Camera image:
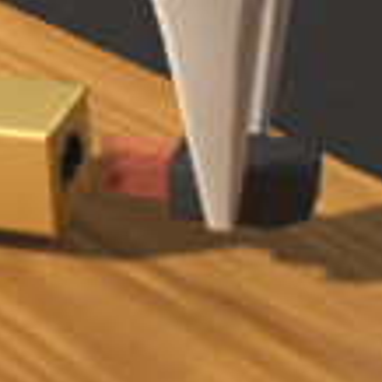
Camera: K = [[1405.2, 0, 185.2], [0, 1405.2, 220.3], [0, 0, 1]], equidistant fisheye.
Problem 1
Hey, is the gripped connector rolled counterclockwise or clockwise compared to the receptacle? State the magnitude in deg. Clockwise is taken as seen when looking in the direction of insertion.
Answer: Hard to tell from this view: probably between 14° clockwise and 15° counterclockwise. A closer look or another angle would help.
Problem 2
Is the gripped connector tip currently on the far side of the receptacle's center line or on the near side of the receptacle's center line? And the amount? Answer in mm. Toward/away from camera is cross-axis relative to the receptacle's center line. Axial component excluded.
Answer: Hard to tell from this view: probably between 7.0 mm to the near side and 3.0 mm to the far side. A closer look or another angle would help.
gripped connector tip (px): (105, 163)
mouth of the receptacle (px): (71, 159)
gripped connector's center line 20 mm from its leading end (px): (202, 173)
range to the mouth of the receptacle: 28.4 cm
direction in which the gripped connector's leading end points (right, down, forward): [-0.97, -0.11, 0.23]
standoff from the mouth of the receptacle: 7.2 mm
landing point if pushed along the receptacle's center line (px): (71, 159)
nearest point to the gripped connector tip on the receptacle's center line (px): (105, 163)
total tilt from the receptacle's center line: 0°
